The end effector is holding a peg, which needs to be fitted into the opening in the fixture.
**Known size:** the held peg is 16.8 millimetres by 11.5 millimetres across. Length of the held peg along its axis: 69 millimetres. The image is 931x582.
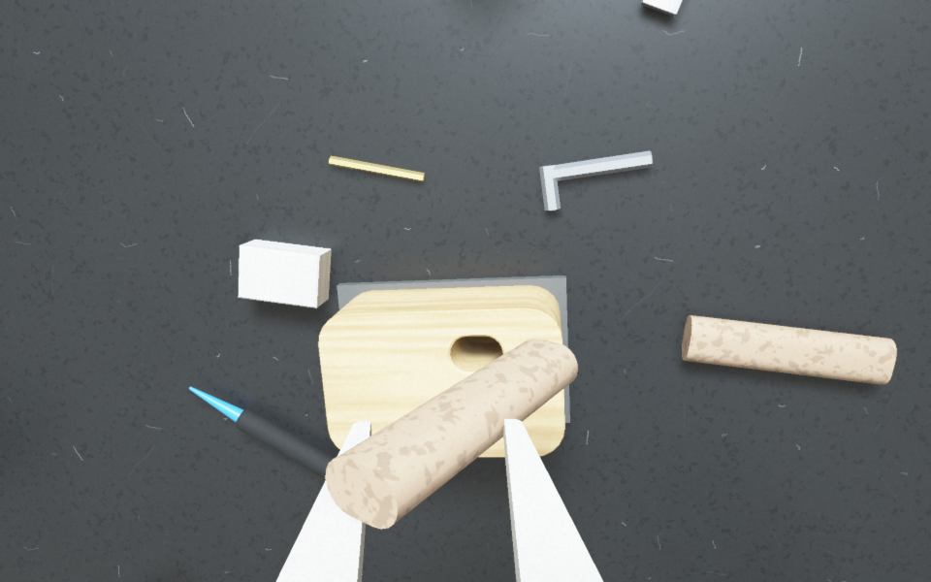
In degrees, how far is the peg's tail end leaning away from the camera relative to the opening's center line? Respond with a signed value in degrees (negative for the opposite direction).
+8
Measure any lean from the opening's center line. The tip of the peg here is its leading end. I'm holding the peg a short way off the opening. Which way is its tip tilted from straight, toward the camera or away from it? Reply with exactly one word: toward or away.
toward
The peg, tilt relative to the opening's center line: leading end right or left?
Right
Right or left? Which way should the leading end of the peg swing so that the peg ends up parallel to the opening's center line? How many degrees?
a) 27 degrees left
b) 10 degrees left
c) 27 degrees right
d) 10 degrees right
a
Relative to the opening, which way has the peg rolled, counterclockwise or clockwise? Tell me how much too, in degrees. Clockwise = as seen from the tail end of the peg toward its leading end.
Clockwise, 4 degrees
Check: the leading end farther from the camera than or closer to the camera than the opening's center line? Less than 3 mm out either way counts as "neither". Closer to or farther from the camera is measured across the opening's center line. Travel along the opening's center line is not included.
Closer
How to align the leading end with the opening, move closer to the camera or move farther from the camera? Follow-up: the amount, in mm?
Farther, 18.3 mm
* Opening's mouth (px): (476, 354)
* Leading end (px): (547, 362)
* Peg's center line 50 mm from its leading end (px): (427, 445)
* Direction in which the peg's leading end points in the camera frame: [0.56, -0.25, 0.79]
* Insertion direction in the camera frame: [0.12, -0.23, 0.97]
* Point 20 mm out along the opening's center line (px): (469, 375)
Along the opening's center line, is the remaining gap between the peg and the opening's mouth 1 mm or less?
No
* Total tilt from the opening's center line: 28 degrees
